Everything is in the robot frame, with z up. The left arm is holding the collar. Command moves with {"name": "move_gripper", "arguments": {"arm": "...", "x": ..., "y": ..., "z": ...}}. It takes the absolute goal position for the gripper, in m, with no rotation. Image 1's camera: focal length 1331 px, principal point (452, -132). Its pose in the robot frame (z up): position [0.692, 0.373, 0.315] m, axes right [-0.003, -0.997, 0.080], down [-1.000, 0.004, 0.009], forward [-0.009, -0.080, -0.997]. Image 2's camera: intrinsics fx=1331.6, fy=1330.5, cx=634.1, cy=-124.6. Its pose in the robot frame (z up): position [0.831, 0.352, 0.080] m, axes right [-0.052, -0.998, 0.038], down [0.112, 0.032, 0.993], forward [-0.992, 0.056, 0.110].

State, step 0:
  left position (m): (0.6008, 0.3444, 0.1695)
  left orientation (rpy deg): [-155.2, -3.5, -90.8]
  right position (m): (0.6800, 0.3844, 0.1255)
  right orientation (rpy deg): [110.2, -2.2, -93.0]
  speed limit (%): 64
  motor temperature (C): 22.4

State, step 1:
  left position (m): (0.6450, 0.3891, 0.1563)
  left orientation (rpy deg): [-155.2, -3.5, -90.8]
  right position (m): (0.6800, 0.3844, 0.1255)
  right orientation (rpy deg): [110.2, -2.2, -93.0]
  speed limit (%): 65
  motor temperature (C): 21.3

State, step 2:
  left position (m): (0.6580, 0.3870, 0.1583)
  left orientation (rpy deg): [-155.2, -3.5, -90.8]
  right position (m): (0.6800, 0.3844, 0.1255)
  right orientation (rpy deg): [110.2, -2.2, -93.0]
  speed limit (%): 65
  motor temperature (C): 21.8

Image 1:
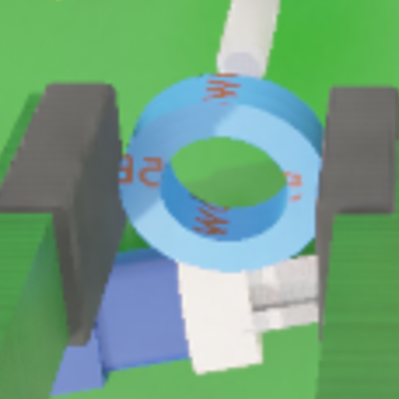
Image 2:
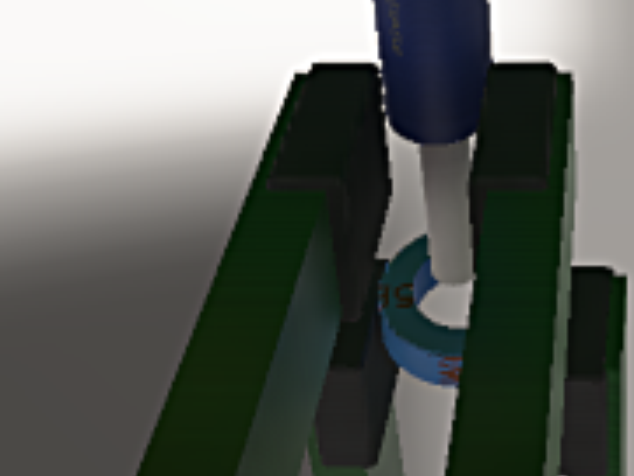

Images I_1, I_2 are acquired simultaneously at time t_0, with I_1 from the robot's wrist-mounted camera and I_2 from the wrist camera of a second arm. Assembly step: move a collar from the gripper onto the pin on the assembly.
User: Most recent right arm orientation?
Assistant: [110.2, -2.2, -93.0]

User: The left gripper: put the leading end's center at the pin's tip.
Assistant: {"name": "move_gripper", "arguments": {"arm": "left", "x": 0.6679, "y": 0.3864, "z": 0.1523}}
